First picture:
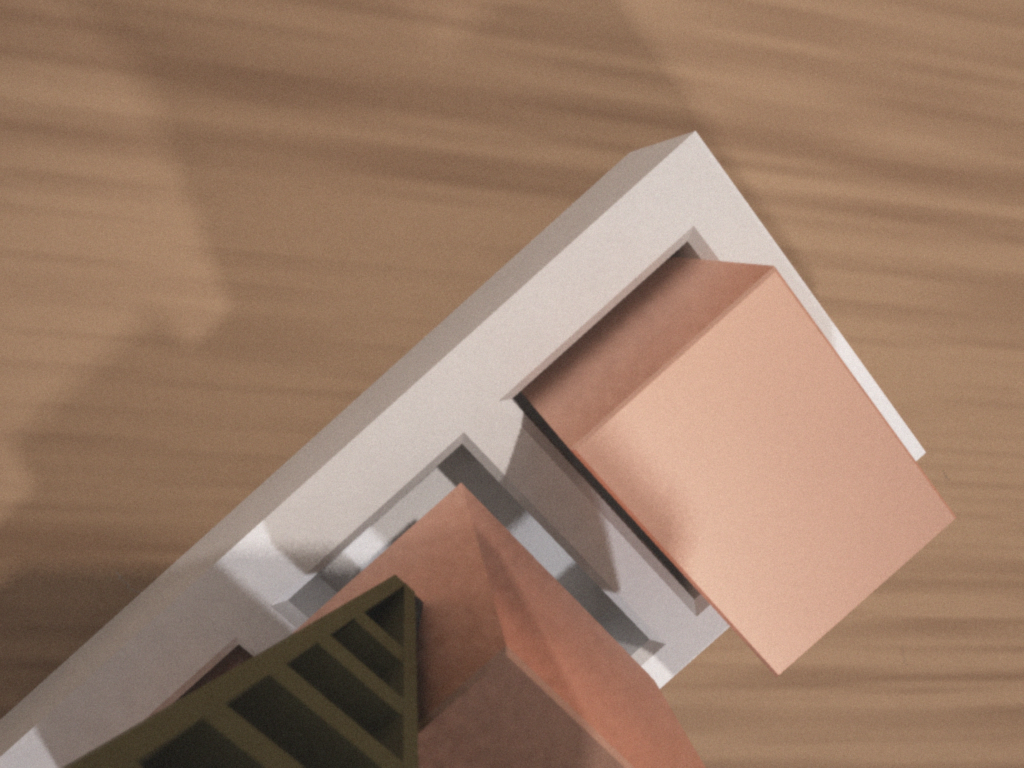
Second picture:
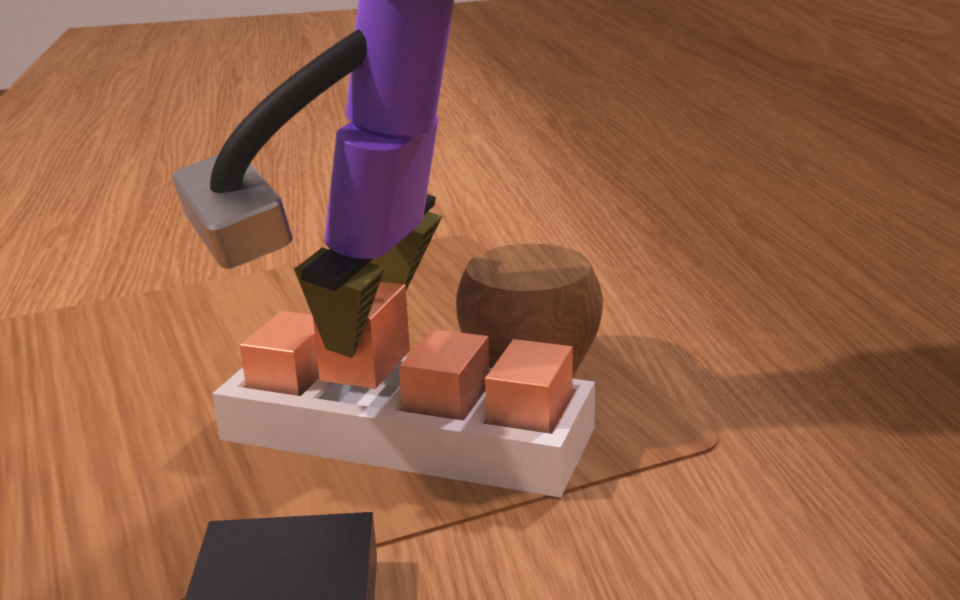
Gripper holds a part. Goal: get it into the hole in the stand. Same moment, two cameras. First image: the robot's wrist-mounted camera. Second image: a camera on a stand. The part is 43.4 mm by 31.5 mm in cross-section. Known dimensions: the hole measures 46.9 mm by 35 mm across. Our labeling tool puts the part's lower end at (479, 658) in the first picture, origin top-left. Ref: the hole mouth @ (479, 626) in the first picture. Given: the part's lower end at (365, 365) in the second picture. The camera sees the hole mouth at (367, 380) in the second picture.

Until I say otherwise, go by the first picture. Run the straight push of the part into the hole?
Yes. It's lined up and straight, so guide it straight in.
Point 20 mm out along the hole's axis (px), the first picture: (499, 710)
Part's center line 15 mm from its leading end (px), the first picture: (494, 730)
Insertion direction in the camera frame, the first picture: [-0.16, -0.20, 0.97]
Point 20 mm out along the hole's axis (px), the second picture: (364, 346)
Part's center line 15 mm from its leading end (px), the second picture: (363, 340)
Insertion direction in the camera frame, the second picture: [0.04, 0.91, 0.41]
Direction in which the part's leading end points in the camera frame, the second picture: [0.03, 0.91, 0.41]
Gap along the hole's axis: 9.2 mm
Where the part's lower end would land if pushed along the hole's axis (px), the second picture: (367, 381)
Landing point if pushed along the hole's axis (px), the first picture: (472, 623)
